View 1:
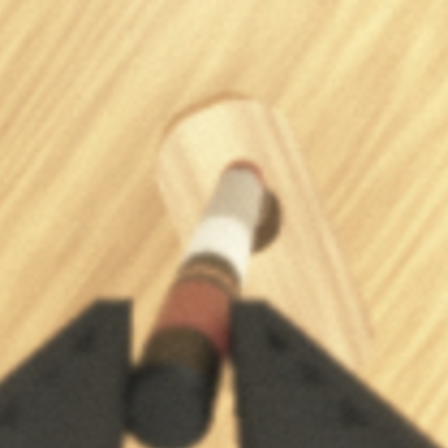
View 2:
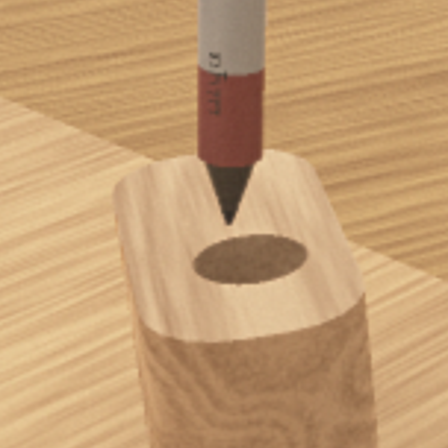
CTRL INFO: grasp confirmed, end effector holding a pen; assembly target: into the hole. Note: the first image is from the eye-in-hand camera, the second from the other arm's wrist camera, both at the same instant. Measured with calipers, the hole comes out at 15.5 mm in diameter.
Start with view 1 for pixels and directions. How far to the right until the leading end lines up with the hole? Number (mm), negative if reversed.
1

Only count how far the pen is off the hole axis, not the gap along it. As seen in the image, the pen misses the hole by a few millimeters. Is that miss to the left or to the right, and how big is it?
To the left, 1 mm

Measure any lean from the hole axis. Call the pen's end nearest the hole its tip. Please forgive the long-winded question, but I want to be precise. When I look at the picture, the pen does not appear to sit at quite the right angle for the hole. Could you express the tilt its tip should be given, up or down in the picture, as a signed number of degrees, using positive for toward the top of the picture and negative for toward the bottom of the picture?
-3°

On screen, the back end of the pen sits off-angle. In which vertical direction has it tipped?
Down

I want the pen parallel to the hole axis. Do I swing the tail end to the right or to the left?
Right

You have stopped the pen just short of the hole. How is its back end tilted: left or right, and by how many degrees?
Left, 6°

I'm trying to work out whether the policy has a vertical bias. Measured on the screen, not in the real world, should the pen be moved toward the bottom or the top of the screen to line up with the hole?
Bottom

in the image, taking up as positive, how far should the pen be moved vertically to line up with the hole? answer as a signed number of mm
-10 mm
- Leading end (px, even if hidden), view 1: [244, 173]
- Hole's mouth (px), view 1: [244, 217]
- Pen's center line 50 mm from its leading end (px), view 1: [229, 219]
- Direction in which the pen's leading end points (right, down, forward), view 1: [0.09, -0.07, 0.99]
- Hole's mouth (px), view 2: [250, 258]
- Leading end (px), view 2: [229, 224]
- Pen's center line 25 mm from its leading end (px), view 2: [231, 48]
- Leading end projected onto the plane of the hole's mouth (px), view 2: [237, 291]
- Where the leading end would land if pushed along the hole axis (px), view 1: [241, 168]

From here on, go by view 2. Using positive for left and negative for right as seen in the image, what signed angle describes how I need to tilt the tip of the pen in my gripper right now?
-7°
